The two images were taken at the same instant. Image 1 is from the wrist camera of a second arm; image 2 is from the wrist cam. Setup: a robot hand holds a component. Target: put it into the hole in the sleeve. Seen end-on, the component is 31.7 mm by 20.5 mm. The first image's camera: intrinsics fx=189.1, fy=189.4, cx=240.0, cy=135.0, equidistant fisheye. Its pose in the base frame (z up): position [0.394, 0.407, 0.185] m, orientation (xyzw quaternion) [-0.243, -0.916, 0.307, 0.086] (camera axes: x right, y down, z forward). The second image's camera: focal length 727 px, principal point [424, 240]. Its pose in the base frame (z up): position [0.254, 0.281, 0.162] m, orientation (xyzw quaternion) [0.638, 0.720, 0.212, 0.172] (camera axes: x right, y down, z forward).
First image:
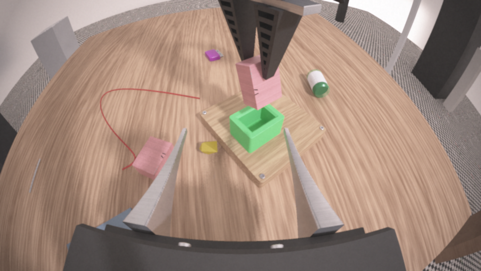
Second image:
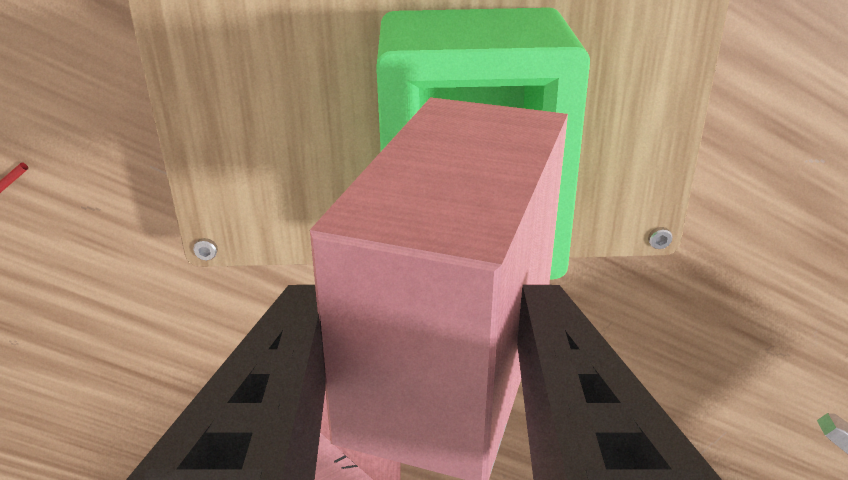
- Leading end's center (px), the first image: [263, 100]
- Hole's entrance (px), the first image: [257, 116]
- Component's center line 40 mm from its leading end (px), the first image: [256, 61]
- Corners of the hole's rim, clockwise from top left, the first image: [238, 117], [262, 103], [276, 115], [251, 130]
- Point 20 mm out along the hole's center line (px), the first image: [258, 102]
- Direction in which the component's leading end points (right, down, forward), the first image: [0.20, 0.78, 0.59]
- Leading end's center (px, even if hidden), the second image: [492, 199]
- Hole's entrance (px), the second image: [480, 176]
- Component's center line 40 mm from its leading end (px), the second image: [407, 359]
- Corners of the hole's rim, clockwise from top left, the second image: [419, 92], [546, 89], [534, 251], [422, 253]
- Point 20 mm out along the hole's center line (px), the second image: [491, 232]
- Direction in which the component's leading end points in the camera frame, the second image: [0.32, -0.50, 0.81]
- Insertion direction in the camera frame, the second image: [-0.02, -0.52, 0.85]
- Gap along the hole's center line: 1.9 cm
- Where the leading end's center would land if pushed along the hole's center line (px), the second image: [482, 148]
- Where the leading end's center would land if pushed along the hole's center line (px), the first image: [261, 114]

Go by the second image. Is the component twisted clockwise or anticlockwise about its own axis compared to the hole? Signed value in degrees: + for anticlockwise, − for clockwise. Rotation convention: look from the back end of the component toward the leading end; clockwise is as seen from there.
-1

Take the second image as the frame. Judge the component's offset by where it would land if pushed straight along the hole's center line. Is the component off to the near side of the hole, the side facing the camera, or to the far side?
near

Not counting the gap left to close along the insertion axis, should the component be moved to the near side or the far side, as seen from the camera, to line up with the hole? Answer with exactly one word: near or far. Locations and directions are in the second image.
far

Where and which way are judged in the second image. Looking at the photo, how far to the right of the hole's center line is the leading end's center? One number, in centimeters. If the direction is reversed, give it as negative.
0.1

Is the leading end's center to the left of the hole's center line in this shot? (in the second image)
No

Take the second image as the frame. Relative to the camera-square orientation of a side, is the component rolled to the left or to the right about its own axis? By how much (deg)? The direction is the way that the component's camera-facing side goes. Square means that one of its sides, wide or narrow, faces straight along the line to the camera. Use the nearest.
Left, 22 degrees

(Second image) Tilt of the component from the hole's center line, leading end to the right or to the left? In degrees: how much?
Right, 19 degrees

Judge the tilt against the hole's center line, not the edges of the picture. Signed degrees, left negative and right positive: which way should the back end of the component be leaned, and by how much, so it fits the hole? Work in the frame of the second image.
+19°

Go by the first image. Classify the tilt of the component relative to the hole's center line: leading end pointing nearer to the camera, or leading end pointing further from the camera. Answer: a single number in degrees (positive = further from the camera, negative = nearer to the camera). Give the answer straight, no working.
-14

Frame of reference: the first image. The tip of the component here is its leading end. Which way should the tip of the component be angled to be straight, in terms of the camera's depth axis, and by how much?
Away from the camera, 14°
